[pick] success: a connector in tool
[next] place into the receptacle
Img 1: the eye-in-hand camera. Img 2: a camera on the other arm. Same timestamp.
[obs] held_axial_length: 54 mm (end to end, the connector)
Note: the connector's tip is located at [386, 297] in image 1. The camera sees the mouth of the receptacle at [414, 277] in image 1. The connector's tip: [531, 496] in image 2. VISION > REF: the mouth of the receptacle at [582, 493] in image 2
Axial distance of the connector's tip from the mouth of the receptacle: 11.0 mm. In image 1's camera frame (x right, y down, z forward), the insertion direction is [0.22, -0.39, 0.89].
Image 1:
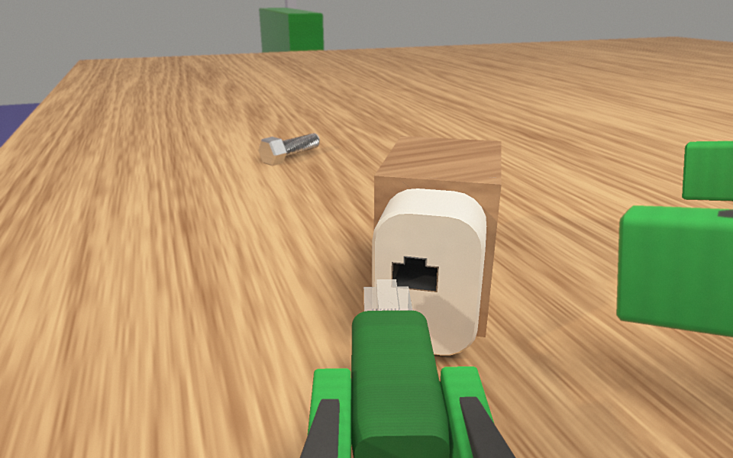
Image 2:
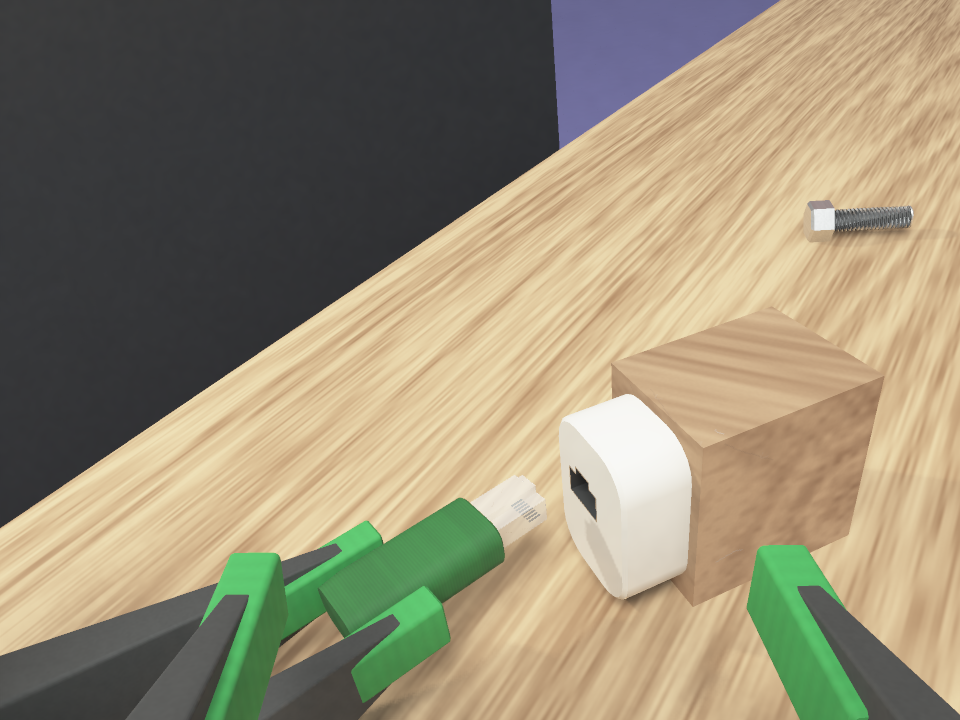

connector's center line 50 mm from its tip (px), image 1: [400, 443]
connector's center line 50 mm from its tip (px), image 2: [352, 612]
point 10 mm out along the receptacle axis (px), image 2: [545, 508]
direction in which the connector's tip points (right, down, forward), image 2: [0.80, -0.42, 0.43]
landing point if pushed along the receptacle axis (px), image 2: [571, 480]
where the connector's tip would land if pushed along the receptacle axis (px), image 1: [393, 277]

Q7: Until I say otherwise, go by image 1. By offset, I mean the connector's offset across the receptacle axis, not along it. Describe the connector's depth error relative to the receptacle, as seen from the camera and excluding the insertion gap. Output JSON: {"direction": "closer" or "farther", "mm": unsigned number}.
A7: {"direction": "farther", "mm": 2.3}

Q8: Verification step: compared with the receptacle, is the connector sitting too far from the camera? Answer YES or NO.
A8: YES

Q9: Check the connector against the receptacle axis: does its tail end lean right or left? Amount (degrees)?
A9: right, 13°

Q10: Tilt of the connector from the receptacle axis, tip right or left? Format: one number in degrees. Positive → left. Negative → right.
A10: +13

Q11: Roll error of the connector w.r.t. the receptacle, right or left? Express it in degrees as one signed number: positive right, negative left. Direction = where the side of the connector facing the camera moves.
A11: 0

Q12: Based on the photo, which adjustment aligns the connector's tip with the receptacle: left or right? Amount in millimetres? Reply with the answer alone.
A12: right, 5.6 mm

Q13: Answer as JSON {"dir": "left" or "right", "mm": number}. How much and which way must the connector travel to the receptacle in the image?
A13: {"dir": "right", "mm": 5.6}
